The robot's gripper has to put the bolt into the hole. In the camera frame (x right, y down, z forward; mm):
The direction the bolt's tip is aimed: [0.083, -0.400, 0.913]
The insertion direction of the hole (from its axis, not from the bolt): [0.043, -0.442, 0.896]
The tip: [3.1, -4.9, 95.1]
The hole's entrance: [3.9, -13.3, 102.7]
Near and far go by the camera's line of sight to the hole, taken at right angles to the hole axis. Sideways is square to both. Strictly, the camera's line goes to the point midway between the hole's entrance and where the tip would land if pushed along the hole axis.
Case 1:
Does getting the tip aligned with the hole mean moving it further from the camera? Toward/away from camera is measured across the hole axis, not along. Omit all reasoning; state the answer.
No
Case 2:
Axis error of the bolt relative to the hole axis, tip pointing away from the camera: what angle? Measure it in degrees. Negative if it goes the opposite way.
2.6
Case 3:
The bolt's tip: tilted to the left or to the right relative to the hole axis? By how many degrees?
Right, 2.3°
